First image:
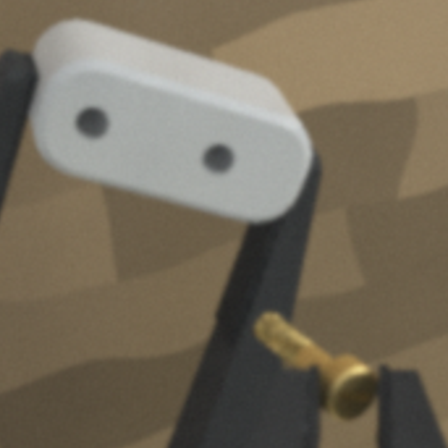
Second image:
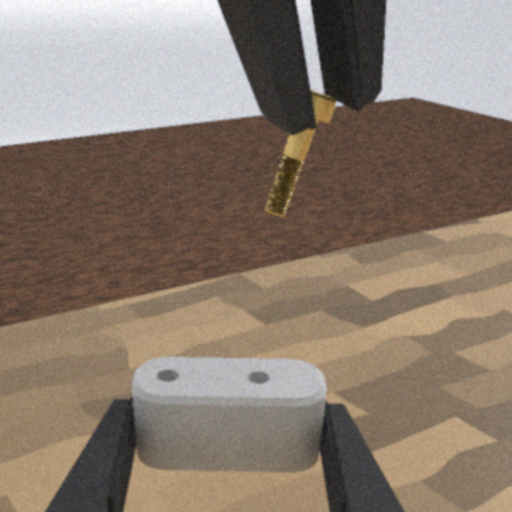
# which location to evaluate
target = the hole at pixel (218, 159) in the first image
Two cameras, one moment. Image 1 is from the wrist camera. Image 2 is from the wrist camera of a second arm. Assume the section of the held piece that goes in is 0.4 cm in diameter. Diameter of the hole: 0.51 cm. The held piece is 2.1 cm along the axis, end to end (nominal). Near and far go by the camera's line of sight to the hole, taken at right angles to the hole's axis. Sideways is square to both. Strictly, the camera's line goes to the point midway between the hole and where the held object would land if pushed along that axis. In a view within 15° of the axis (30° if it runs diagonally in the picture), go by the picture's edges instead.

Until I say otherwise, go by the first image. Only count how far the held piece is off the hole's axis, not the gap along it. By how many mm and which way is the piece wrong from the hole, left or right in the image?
4.1 mm left
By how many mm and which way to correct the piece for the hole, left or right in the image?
4.1 mm right
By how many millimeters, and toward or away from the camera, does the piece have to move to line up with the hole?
6.0 mm toward the camera.
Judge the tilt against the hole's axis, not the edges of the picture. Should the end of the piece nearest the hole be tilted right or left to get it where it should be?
right
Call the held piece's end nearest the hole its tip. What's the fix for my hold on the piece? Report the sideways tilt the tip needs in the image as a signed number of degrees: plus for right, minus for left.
17°
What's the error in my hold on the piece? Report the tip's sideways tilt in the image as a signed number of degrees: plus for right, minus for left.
-17°
